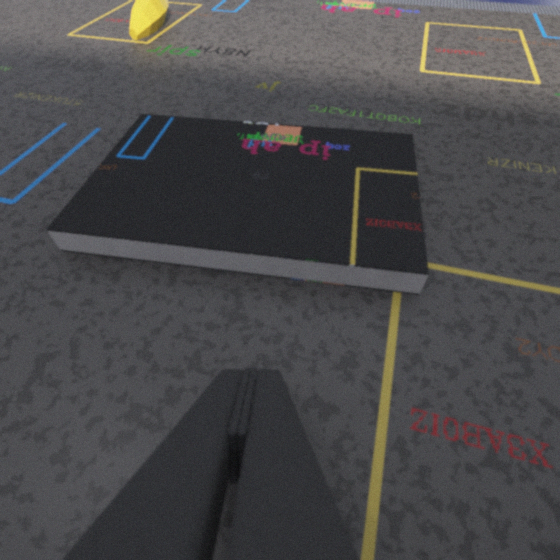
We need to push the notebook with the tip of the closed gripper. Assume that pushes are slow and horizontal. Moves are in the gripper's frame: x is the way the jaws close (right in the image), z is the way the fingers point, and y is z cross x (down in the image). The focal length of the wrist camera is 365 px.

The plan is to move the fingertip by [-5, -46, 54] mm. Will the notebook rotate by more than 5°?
No
